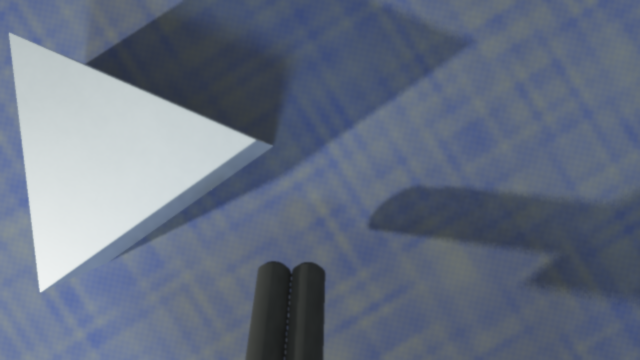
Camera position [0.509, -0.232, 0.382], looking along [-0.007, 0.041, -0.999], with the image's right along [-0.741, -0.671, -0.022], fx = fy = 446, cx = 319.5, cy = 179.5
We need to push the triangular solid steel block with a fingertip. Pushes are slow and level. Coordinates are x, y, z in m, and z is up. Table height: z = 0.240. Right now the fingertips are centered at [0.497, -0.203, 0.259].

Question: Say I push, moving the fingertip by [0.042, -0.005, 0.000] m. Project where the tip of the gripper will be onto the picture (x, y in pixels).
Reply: [190, 152]

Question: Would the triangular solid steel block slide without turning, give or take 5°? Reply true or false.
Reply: false
